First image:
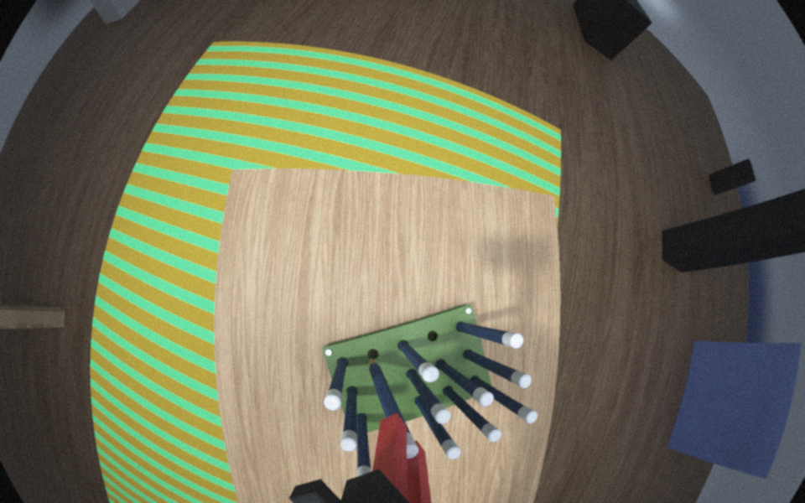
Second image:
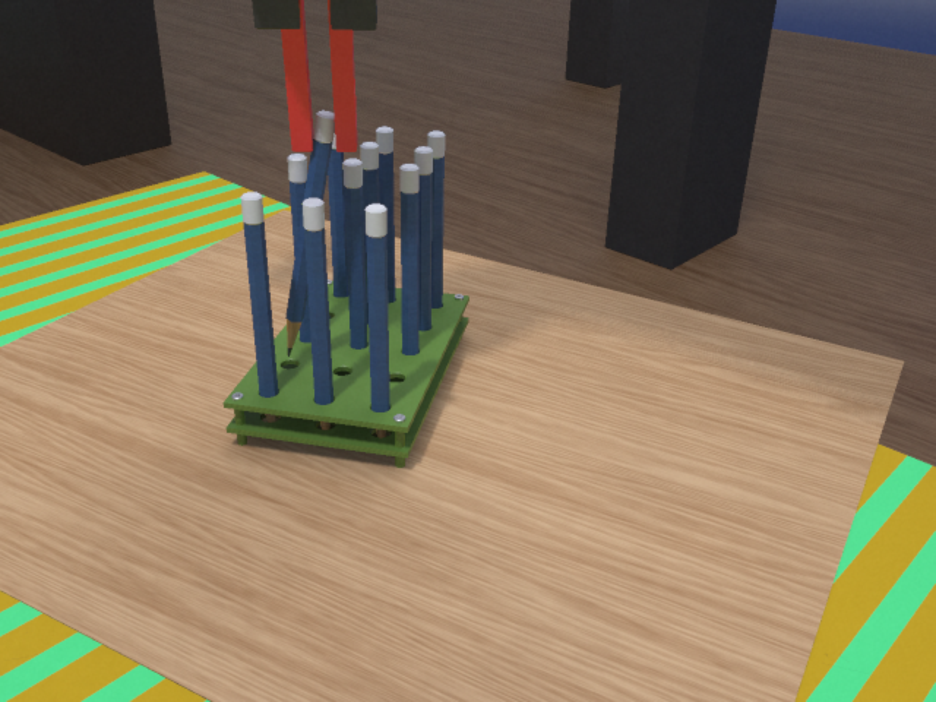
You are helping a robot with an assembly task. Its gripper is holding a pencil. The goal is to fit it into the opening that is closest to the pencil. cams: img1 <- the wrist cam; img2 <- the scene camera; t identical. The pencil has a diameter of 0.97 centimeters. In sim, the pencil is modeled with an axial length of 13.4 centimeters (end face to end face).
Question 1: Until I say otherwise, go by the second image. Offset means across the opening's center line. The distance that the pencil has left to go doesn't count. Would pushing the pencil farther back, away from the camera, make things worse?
No
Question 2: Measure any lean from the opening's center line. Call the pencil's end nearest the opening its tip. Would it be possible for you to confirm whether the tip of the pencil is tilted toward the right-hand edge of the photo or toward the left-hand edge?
It is tilted toward the left-hand edge.
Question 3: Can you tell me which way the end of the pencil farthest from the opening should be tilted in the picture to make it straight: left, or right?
Left
